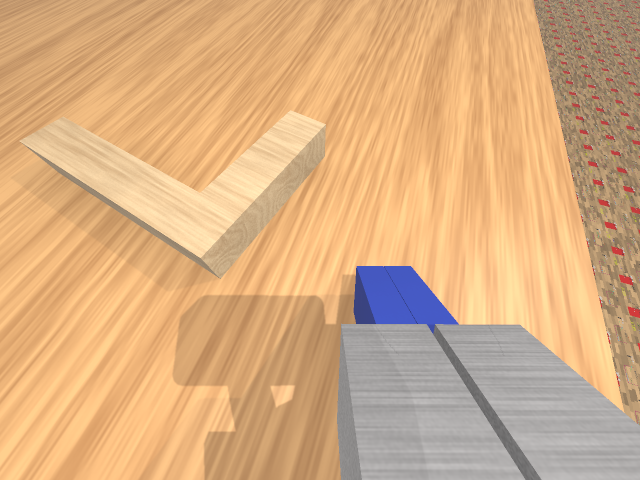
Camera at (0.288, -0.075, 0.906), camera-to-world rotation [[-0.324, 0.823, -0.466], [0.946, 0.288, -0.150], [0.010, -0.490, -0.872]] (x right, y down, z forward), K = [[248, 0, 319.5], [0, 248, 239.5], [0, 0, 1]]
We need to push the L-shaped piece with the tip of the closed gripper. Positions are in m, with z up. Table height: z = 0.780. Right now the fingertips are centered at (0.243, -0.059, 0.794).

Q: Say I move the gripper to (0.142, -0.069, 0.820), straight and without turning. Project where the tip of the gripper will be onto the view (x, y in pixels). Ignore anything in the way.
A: (411, 106)

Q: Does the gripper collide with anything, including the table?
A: No.
